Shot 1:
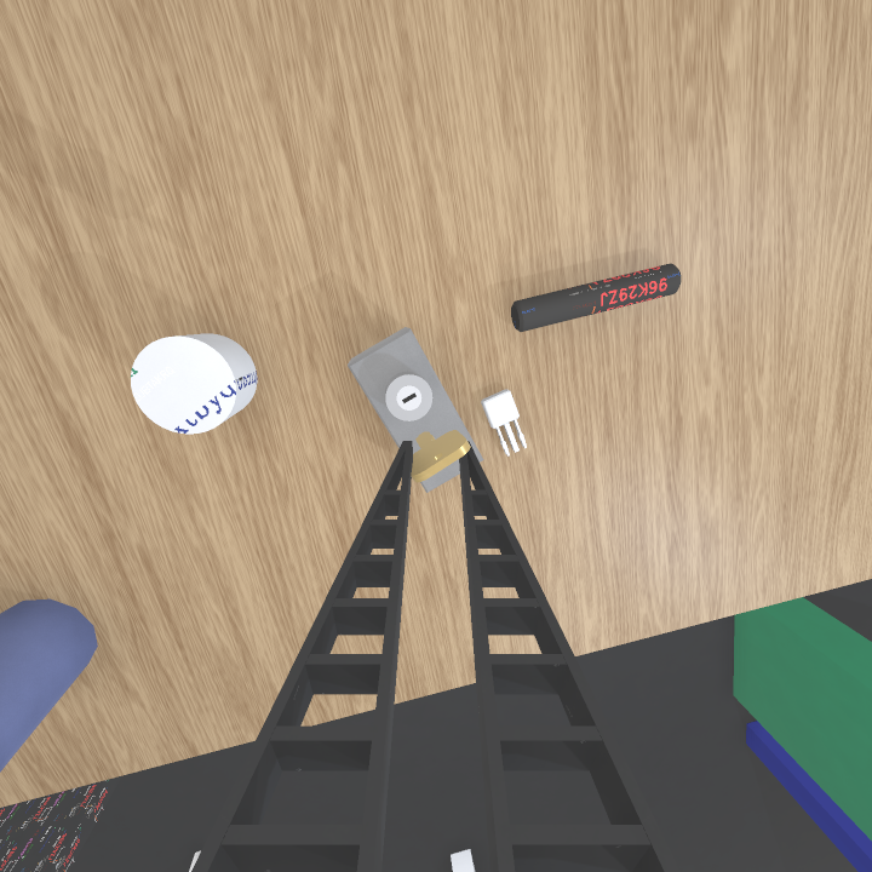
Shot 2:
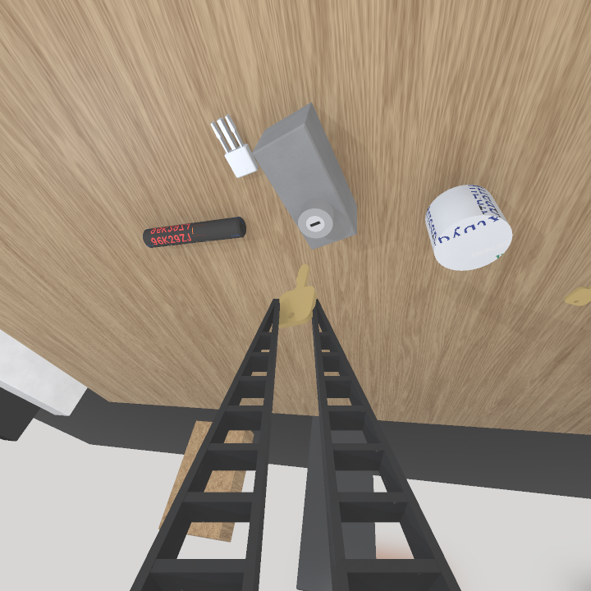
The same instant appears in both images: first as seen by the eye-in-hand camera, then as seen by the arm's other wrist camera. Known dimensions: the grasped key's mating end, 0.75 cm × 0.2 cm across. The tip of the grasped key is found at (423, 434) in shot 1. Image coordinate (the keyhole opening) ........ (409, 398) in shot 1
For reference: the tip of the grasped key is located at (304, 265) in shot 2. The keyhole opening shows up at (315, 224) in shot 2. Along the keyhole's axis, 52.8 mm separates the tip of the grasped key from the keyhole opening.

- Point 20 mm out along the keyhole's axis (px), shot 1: (412, 405)
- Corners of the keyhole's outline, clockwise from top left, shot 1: (401, 400), (414, 392), (416, 396), (404, 403)
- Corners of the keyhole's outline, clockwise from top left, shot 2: (309, 224), (319, 220), (320, 223), (311, 227)
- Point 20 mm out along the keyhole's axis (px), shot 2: (312, 240)
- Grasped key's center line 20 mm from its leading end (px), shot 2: (298, 290)
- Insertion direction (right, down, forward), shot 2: [0.13, -0.74, 0.66]
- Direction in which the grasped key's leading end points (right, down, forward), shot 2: [0.18, -0.75, 0.64]
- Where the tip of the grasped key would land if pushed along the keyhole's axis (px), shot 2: (313, 216)
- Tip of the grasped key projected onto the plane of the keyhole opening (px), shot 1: (412, 410)
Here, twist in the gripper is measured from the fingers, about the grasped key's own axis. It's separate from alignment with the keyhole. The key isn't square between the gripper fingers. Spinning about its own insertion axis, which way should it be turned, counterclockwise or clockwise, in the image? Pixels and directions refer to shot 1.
clockwise
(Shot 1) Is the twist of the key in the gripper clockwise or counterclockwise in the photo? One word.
counterclockwise
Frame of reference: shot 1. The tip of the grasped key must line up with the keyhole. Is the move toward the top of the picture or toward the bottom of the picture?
Up
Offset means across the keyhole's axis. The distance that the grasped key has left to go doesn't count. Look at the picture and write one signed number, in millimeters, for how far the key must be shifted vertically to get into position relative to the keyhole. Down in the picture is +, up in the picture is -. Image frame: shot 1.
-7 mm
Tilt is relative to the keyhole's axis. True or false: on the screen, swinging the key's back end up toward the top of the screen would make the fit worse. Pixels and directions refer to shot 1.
True
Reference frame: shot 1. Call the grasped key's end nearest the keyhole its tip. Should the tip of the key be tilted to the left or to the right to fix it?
The tip should be tilted to the right.
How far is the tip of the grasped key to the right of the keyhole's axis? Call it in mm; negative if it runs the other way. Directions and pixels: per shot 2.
-2
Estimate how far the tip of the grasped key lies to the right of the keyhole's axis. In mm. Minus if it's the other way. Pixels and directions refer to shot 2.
-2
